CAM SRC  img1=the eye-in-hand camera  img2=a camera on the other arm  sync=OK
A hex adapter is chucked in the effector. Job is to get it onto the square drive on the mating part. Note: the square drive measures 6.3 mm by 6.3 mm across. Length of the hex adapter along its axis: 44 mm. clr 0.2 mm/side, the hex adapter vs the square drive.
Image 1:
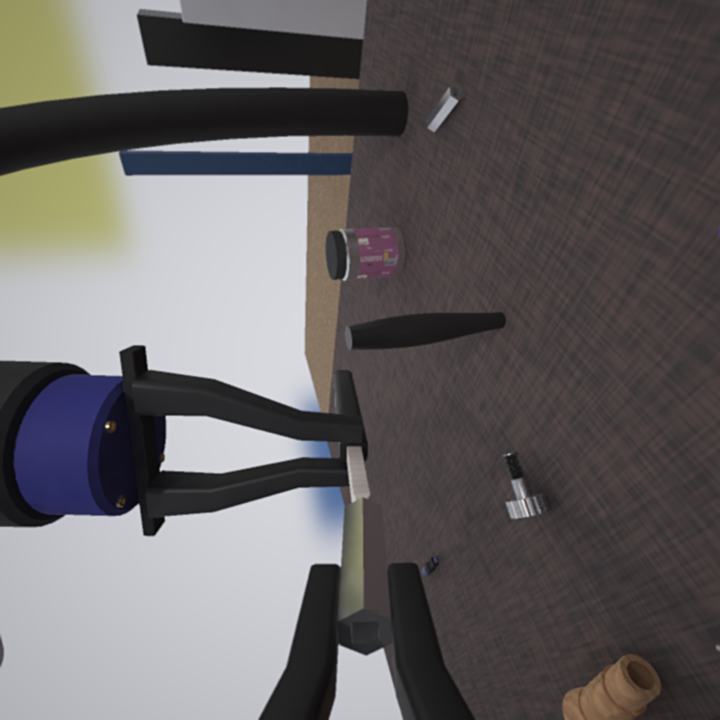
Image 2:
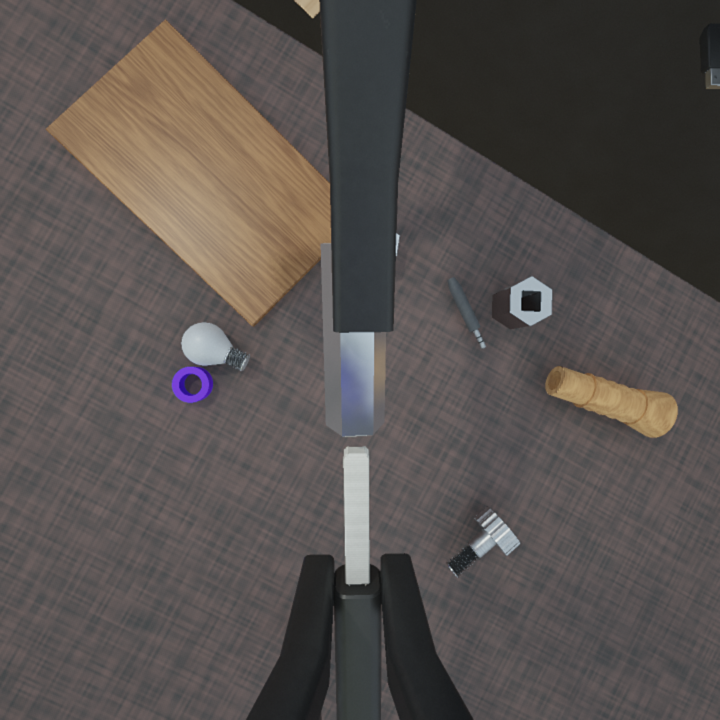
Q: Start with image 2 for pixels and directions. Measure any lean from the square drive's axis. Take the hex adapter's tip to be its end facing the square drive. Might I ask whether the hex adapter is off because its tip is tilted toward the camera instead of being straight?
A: No
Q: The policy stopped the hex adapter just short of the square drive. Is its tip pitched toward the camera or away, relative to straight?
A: Its tip is pitched away from the camera.
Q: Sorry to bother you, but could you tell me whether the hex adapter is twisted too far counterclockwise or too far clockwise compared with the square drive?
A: Counterclockwise
